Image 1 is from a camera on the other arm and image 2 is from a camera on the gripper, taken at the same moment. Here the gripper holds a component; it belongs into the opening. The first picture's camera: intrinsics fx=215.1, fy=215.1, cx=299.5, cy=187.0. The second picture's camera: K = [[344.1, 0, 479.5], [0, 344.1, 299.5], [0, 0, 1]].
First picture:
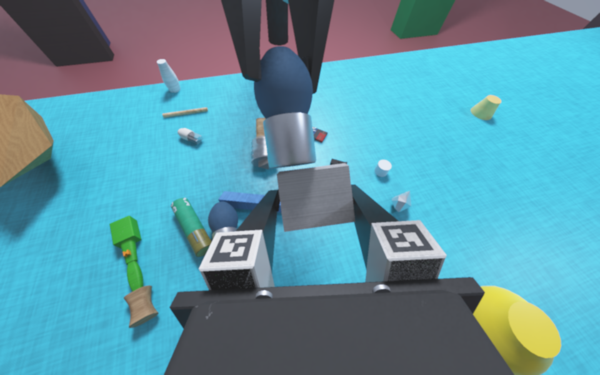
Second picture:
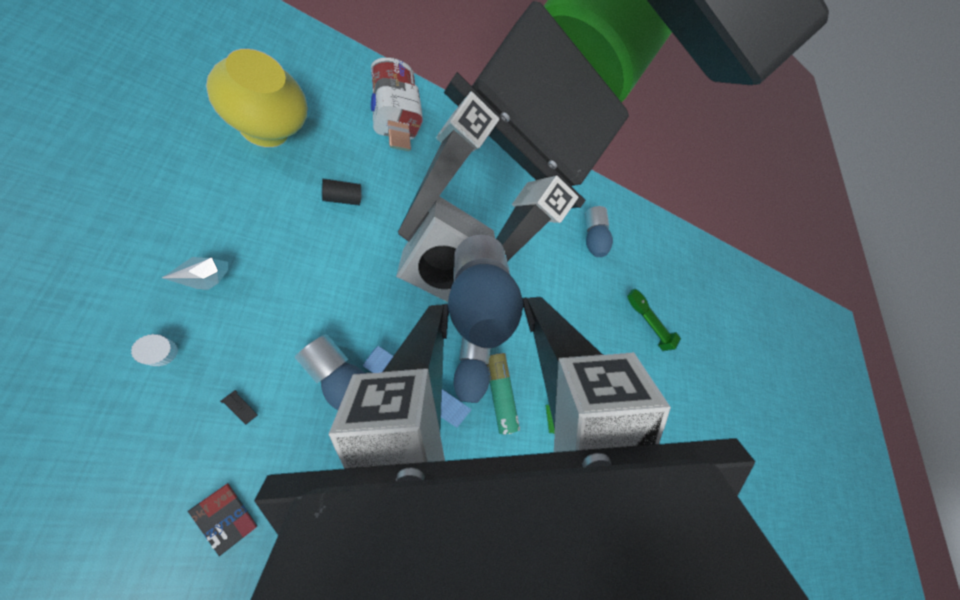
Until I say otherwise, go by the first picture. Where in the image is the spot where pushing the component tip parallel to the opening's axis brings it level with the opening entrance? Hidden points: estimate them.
(293, 169)
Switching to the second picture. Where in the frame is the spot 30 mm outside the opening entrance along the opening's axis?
(441, 304)
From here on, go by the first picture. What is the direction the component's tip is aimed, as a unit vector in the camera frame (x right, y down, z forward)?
[0.12, 0.99, 0.06]
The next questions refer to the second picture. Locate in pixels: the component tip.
(479, 256)
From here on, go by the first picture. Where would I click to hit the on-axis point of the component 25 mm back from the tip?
(286, 116)
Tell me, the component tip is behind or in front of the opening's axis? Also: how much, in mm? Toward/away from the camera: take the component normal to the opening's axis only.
in front, 16.8 mm
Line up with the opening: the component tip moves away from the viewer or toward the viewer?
away
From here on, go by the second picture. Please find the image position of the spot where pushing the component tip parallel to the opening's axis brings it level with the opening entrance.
(479, 254)
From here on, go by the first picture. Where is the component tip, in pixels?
(292, 165)
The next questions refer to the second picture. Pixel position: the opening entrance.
(443, 268)
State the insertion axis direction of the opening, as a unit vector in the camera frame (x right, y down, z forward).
[-0.06, -0.59, 0.80]
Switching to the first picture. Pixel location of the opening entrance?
(310, 168)
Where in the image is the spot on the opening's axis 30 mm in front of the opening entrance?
(304, 117)
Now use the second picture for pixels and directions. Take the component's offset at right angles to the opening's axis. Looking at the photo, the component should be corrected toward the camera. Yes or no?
No
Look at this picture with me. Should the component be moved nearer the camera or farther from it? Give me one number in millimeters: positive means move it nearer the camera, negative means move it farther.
-7.2 mm
